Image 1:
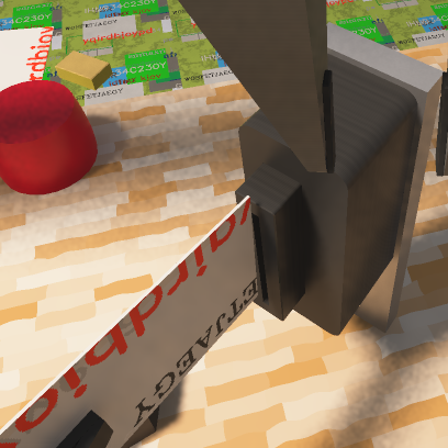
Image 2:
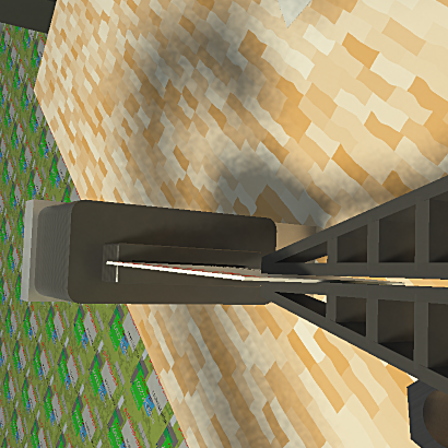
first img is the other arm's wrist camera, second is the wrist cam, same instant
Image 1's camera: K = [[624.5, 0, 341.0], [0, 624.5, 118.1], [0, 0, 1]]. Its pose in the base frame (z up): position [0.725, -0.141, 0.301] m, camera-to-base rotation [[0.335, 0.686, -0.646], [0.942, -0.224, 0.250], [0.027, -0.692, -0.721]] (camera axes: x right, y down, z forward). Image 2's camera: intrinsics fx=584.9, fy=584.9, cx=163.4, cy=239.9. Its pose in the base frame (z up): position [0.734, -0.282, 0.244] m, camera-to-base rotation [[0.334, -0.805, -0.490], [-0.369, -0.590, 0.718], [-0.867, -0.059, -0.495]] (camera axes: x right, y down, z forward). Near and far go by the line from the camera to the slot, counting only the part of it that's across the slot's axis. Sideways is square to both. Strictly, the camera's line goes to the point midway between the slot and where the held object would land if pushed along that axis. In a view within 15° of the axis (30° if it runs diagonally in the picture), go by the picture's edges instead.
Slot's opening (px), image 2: [194, 266]
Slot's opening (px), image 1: [261, 263]
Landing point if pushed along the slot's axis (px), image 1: [258, 243]
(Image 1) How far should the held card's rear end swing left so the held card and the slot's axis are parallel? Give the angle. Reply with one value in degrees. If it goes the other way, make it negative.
-2
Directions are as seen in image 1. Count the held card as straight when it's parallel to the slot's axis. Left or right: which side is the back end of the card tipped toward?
Left
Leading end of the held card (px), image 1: [253, 249]
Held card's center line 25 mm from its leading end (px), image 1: [197, 307]
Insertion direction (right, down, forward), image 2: [-0.50, 0.01, 0.87]
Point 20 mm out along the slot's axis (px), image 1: [221, 310]
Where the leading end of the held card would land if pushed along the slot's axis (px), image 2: [168, 265]
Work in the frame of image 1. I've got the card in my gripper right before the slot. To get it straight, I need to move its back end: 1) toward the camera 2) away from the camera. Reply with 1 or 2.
2
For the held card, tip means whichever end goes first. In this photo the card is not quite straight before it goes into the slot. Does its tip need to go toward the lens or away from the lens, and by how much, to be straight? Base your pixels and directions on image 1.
Toward the lens, 2°
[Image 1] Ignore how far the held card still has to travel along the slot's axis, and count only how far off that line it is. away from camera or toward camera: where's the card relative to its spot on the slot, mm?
toward camera, 11.1 mm
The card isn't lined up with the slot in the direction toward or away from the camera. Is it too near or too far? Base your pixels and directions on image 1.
Too near
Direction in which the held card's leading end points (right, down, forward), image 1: [0.57, -0.55, 0.61]
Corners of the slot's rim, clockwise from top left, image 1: [251, 212], [258, 216], [269, 305], [263, 301]
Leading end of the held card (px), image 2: [172, 265]
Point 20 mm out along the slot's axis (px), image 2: [224, 268]
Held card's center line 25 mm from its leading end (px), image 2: [205, 268]
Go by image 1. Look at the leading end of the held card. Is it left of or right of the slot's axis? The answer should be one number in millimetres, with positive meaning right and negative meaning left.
-4.8
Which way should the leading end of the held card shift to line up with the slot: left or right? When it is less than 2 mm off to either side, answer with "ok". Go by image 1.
Right
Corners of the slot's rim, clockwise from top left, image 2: [132, 260], [250, 265], [250, 272], [132, 267]
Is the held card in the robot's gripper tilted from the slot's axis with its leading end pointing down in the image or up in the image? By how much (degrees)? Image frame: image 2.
1° up
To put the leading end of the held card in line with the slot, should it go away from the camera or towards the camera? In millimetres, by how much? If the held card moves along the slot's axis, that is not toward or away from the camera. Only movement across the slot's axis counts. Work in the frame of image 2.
12.1 mm away
